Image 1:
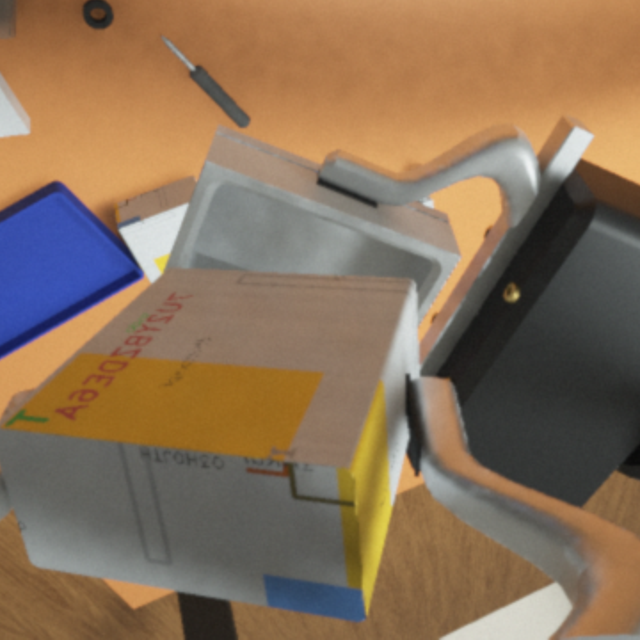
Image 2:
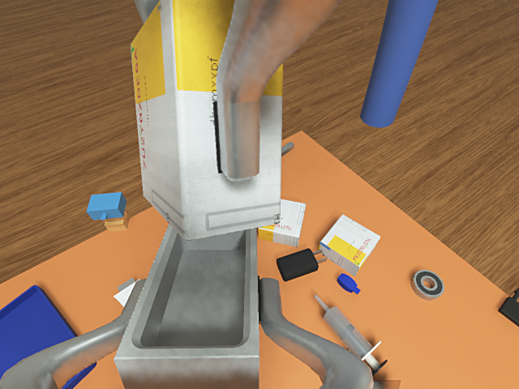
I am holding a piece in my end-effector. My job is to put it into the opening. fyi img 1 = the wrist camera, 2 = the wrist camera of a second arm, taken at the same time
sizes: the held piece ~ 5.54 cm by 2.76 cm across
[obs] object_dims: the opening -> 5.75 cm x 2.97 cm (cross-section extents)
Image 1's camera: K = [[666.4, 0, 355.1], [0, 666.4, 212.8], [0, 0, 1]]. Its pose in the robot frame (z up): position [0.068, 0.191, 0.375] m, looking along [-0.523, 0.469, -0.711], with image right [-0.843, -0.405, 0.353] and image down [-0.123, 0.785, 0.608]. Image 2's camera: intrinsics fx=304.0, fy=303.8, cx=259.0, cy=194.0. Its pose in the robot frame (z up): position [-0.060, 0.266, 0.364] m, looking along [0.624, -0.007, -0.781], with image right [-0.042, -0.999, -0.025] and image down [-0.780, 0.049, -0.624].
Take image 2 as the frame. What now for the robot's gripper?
Swing the piece's back end 3° left and 17° towards the camera, pivoting on its leading end. Roll it 29° clockwise, as seen from its back end. Shift the piece 1.3 mm left and 3.6 mm towards the camera. Then guide it straight in.
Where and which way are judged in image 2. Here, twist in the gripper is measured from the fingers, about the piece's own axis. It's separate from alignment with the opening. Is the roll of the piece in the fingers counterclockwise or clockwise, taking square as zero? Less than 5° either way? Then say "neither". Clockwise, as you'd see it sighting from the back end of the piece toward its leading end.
neither
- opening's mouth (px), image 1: [308, 274]
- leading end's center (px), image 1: [291, 329]
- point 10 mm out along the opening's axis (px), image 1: [307, 298]
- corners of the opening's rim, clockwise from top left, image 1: [217, 184], [437, 265], [386, 351], [178, 283]
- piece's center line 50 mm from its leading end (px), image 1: [184, 504]
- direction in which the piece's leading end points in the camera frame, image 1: [0.23, -0.36, 0.90]
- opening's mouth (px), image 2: [203, 268]
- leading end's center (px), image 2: [201, 206]
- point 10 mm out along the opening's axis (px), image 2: [201, 247]
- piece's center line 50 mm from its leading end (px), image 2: [194, 44]
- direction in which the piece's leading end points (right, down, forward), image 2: [0.00, 0.97, 0.22]
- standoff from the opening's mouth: 24.2 mm
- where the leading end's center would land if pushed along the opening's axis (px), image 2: [206, 261]
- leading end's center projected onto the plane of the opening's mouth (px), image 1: [295, 267]
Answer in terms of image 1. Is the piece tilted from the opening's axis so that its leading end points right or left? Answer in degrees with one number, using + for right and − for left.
16
